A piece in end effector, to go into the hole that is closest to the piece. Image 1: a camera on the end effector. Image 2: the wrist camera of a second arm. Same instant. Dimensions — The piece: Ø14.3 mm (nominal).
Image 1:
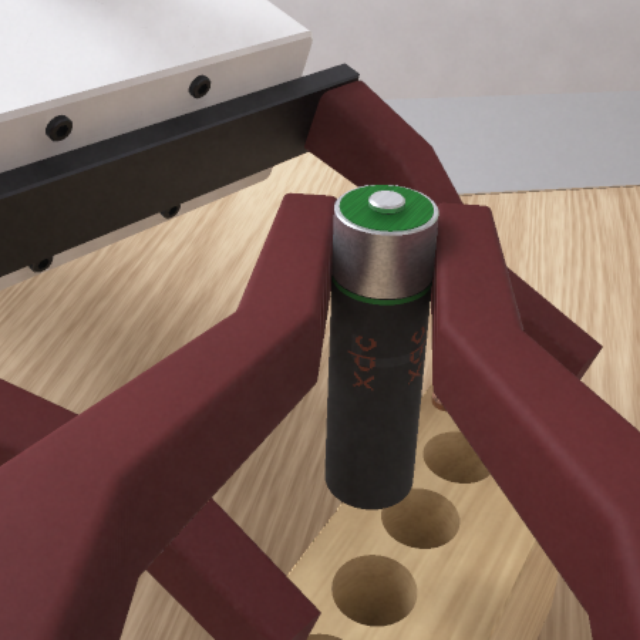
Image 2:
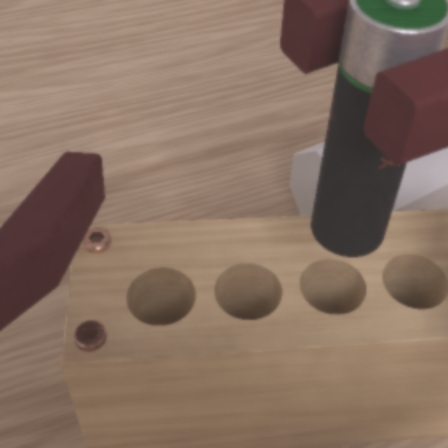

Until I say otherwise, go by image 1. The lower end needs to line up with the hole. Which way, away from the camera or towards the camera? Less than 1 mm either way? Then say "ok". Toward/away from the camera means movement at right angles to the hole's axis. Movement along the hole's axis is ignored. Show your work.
Image 1: lower end at (368, 478), hole at (374, 589)
Image 2: lower end at (347, 228), hole at (333, 285)
Let g be the gap along the axis, d the offset away from image 1's camera, and s the offset to the right in image 1
s ≈ -2.2 mm
In image 1 it looks 16.6 mm out along the axis: 0.64 g + 0.77 d + 0.01 s = 16.6
In image 2 it looks 11.2 mm out along the axis: 0.58 g - 0.58 d + 0.57 s = 11.2
Solving: g = 23.5 mm, d = 2.0 mm
Final answer: towards
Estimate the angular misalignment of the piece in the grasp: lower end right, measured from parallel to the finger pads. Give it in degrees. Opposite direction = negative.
0
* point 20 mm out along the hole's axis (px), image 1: (380, 504)
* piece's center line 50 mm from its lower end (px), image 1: (386, 206)
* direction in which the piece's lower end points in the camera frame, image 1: [-0.03, 0.88, 0.48]
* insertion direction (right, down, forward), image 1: [-0.03, 0.88, 0.48]
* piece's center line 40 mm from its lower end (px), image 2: (387, 59)
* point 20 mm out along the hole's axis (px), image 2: (346, 228)
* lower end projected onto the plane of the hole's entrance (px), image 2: (331, 297)
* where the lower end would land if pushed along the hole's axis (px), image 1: (362, 578)
